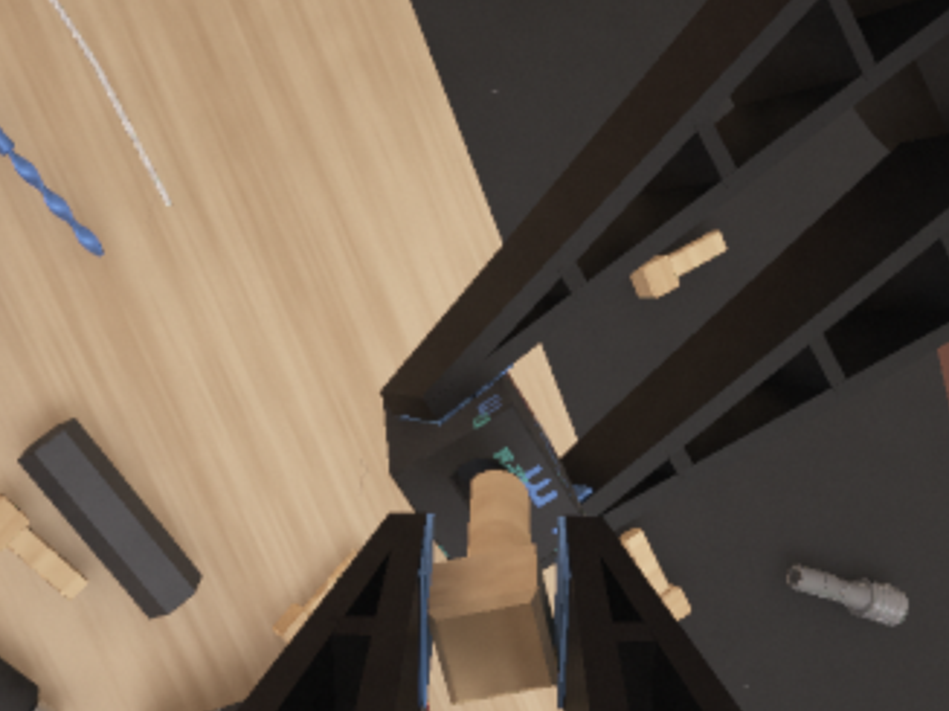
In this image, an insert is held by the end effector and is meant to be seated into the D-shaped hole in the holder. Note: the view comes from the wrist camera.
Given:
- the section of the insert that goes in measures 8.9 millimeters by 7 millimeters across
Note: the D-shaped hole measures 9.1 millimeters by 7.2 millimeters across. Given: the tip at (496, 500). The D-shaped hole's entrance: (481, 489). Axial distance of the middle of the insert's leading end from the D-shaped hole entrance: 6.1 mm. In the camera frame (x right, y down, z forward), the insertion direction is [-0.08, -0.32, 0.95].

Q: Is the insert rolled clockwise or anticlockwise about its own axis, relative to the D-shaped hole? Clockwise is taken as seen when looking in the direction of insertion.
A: Clockwise
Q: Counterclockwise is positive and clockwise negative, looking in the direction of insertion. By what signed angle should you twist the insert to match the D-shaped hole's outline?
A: +17.6°
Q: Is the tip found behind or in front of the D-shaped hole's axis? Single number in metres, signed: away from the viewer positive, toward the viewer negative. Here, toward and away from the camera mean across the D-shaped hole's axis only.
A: 0.000
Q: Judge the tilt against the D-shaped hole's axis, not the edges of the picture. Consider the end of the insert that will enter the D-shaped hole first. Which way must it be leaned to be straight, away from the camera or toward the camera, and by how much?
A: Away from the camera, 1.7°
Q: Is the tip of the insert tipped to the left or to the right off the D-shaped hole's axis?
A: Right
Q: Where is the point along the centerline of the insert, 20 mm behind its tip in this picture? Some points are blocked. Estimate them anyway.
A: (495, 570)
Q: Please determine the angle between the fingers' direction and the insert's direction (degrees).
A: 0.0
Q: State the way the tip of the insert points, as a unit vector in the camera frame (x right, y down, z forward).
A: [0.04, -0.38, 0.93]
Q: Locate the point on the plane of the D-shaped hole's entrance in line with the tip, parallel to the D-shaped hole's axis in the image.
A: (491, 483)
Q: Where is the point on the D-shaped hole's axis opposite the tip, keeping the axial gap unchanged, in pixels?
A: (485, 506)
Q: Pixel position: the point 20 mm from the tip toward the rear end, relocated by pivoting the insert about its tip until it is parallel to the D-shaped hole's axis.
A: (514, 561)
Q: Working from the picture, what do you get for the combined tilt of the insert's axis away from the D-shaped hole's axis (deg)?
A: 7.8
